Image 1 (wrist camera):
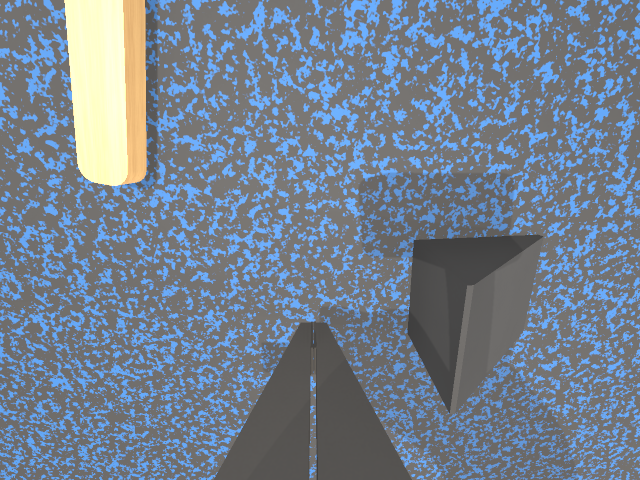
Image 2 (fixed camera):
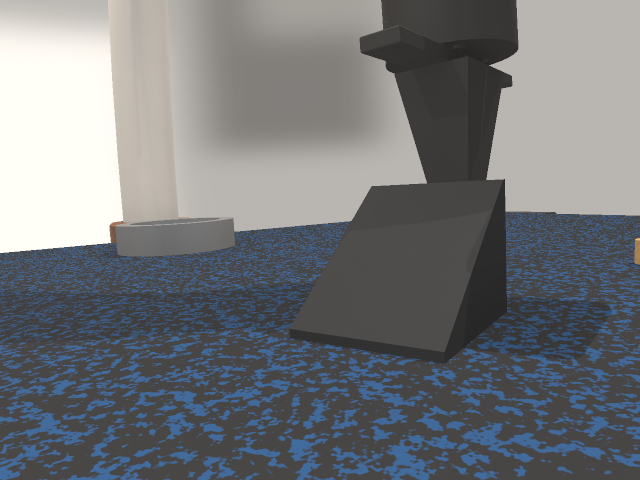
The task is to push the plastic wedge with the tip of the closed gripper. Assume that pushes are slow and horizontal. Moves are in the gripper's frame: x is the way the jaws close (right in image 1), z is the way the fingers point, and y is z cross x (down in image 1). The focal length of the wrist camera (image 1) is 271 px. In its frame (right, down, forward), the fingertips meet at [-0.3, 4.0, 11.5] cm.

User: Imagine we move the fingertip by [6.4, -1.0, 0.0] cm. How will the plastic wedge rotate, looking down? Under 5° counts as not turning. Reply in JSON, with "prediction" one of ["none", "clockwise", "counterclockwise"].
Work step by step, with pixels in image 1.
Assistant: The push goes from [313, 333] to [468, 312].
In image 1, it goes mostly right.
The center of mass is at [469, 304]. Projected to the push's height, it's at [476, 310].
The push's line passes through the center of mass.
Pushing right, through the center of mass, slides it with almost no turn.
Answer: {"prediction": "none"}

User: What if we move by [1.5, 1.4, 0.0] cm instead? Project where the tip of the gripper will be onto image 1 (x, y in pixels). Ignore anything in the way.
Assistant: [346, 360]

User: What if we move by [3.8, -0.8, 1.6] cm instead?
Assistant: [394, 297]
